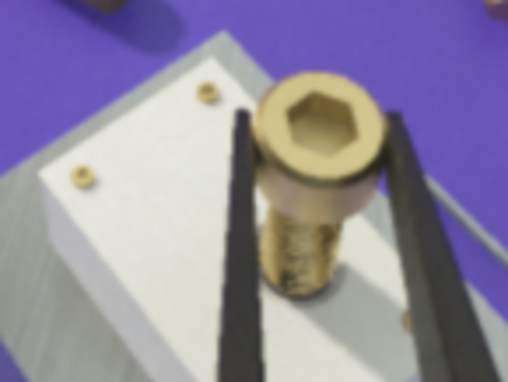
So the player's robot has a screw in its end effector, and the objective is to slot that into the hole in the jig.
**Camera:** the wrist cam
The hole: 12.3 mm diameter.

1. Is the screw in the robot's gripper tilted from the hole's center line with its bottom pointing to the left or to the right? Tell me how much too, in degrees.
2° left
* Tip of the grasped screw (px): [297, 260]
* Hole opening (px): [296, 259]
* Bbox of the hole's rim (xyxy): [258, 224, 335, 296]
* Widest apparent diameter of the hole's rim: 79 px
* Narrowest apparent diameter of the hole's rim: 71 px
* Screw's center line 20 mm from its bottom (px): [308, 200]
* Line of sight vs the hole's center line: 26°
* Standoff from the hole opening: 1.7 mm
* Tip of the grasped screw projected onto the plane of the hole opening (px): [296, 265]
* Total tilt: 2°
